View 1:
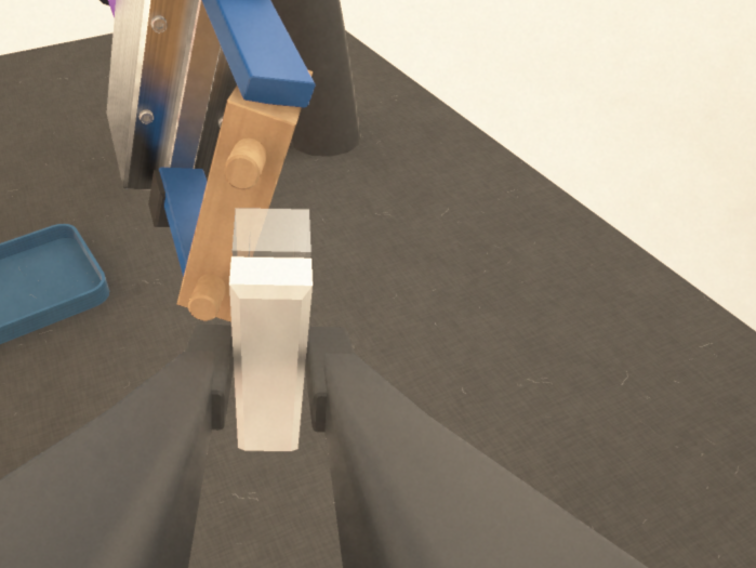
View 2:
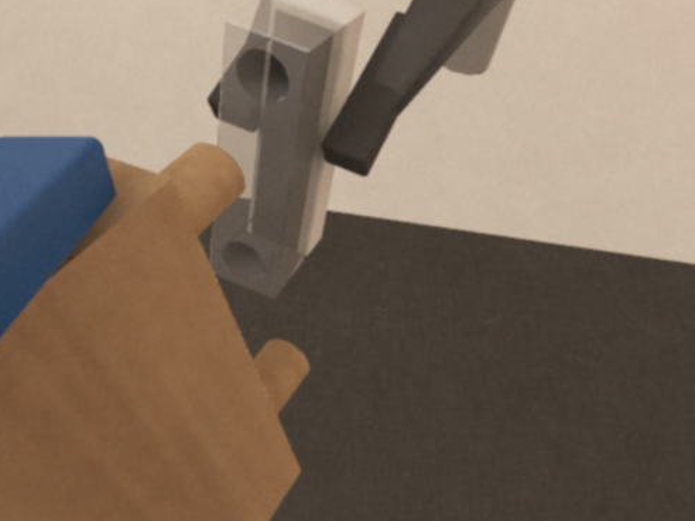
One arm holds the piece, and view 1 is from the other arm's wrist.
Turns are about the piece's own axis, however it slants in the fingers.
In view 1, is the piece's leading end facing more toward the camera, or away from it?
toward
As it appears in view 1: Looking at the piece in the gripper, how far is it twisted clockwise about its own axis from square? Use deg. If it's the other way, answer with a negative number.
-1.3
